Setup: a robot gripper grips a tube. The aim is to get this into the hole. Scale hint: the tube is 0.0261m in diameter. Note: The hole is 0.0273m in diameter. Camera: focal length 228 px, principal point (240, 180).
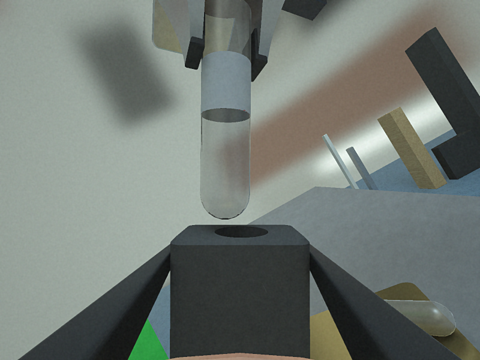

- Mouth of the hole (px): (241, 231)
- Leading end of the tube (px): (225, 218)
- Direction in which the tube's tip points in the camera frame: [-0.01, 1.00, -0.01]
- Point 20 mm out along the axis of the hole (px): (241, 192)
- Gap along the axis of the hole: 6 mm
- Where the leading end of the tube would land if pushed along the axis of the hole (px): (225, 229)
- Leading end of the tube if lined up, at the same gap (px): (241, 219)

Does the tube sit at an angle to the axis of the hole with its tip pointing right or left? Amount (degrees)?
0 degrees

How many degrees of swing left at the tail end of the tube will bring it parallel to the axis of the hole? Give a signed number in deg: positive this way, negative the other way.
0

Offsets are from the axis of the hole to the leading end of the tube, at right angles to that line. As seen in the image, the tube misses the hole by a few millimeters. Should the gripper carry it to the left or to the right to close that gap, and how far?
To the right, 8 mm

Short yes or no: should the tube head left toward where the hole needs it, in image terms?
No

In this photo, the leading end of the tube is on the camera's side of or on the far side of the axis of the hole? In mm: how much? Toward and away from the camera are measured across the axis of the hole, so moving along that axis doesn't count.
Unclear from this view: somewhere between 3 mm to the camera's side and 8 mm to the far side. A closer look or another angle would help.
